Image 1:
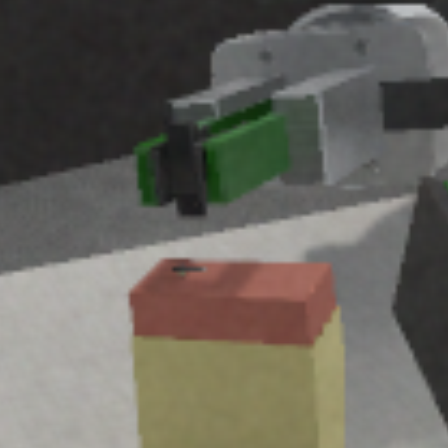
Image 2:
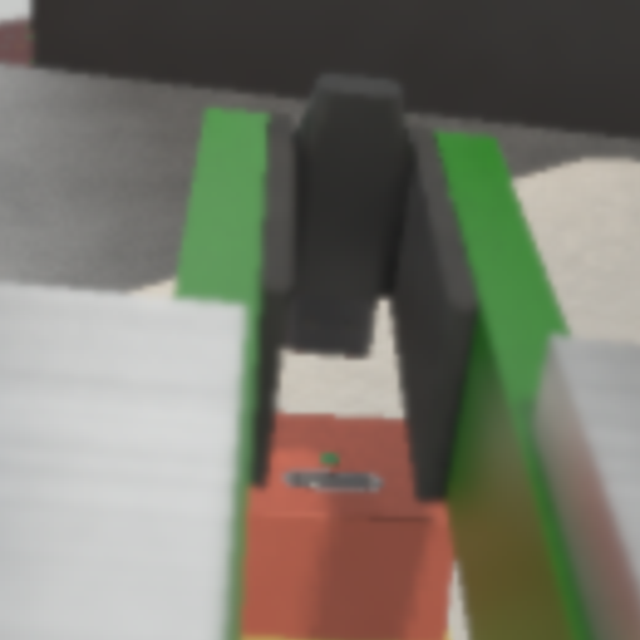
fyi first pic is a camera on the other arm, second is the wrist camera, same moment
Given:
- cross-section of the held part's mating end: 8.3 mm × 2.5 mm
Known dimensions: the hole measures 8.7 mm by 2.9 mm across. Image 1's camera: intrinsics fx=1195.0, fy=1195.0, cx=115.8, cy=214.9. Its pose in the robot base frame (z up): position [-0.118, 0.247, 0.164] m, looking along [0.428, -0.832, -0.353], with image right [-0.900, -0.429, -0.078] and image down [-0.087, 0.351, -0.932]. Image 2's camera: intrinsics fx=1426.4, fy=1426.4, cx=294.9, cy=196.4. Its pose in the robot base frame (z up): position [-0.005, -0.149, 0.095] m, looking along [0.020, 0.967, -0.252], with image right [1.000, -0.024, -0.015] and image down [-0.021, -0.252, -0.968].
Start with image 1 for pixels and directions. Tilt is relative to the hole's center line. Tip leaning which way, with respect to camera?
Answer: Toward the camera.

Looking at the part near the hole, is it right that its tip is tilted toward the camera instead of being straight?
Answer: Yes

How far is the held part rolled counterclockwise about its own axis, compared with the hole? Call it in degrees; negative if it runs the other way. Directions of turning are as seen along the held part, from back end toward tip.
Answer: -1

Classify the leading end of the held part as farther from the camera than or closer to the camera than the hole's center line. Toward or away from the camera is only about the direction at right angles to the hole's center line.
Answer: farther
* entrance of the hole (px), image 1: [189, 269]
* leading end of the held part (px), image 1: [192, 216]
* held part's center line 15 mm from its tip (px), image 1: [186, 161]
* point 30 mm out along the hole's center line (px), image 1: [174, 163]
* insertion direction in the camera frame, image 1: [0.15, 0.94, 0.32]
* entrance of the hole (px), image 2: [332, 480]
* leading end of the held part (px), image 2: [325, 351]
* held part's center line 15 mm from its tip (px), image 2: [345, 198]
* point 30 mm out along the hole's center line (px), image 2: [356, 173]
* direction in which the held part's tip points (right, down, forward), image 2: [-0.11, 0.92, 0.38]
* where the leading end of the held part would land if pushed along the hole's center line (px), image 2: [315, 493]
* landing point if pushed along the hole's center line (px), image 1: [199, 265]

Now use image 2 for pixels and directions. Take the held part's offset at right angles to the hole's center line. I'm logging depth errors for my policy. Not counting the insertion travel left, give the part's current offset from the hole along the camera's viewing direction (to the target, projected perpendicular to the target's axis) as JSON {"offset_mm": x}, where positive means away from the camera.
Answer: {"offset_mm": -2.9}
